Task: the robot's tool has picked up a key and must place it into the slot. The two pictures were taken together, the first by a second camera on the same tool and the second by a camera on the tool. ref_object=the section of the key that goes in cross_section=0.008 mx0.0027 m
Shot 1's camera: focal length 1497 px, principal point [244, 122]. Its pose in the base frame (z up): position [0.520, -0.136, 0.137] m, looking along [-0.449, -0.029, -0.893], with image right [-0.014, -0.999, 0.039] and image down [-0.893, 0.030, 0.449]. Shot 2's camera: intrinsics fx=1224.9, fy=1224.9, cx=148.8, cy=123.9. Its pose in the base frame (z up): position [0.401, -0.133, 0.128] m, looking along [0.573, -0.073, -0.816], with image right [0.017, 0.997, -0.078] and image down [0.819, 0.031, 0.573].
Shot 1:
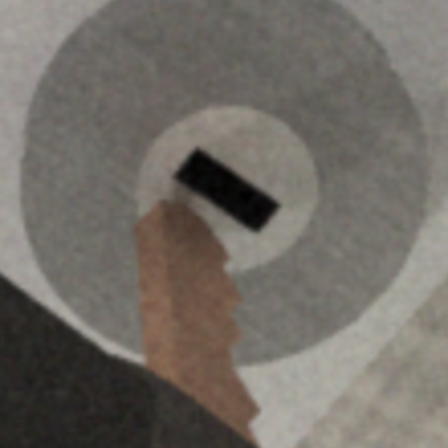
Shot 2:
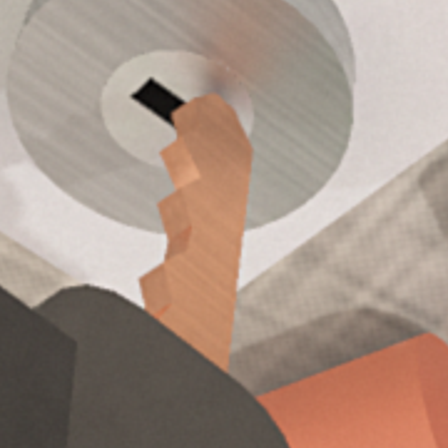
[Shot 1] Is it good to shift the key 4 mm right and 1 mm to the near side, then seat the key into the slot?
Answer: No. Roll the key 5° counterclockwise, as seen from its back end. Then make that move, and guide it straight in.
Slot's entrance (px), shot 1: [227, 190]
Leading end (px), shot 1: [183, 224]
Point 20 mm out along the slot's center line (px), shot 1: [256, 318]
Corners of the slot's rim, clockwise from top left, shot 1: [196, 145], [283, 204], [257, 235], [170, 176]
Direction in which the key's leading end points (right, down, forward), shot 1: [-0.10, -0.40, 0.91]
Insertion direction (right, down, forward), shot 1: [-0.11, -0.37, 0.92]
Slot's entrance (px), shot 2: [176, 112]
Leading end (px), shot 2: [214, 108]
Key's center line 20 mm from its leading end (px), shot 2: [188, 267]
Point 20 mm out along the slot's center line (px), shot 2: [144, 272]
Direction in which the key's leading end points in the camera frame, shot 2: [0.14, -0.61, 0.78]
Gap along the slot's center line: 1 mm
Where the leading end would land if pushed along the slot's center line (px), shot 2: [215, 98]
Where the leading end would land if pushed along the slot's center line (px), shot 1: [182, 216]
